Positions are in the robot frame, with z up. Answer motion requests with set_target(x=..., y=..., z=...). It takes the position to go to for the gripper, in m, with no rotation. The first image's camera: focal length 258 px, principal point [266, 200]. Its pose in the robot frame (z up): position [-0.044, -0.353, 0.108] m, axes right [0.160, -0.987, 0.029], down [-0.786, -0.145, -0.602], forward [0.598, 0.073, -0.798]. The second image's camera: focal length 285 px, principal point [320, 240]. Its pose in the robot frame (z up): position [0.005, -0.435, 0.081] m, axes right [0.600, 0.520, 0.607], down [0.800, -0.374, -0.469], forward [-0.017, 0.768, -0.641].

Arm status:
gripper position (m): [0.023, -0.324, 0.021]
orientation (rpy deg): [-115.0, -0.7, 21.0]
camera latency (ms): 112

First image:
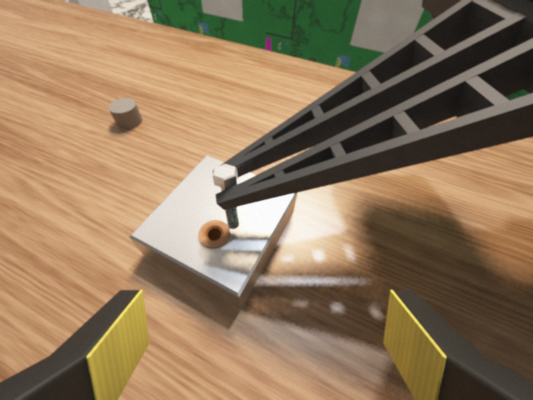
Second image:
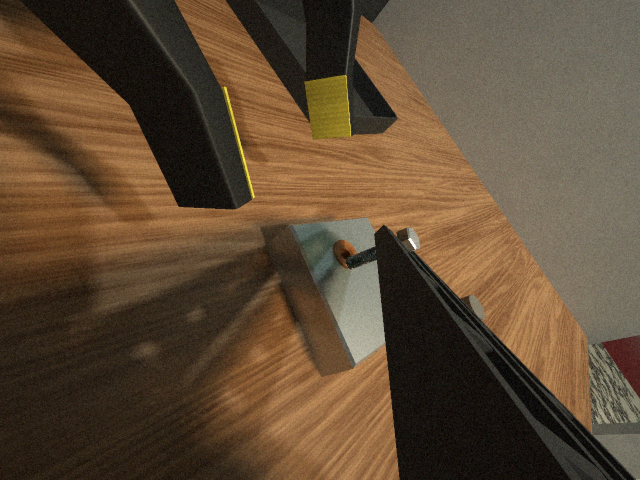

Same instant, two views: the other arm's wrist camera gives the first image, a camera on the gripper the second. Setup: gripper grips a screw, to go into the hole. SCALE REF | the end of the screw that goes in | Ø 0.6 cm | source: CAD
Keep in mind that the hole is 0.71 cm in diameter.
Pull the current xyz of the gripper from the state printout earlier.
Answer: [0.023, -0.324, 0.021]

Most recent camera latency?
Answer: 112 ms

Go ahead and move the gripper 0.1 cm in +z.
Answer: set_target(x=0.023, y=-0.324, z=0.022)

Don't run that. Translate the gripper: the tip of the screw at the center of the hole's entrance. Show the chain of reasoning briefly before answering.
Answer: Now at [0.023, -0.324, 0.021]
Move by [-0.004, 0.009, -0.004]
x: 0.023 - 0.004 = 0.019
y: -0.324 + 0.009 = -0.315
z: 0.021 - 0.004 = 0.017
Answer: set_target(x=0.019, y=-0.315, z=0.017)
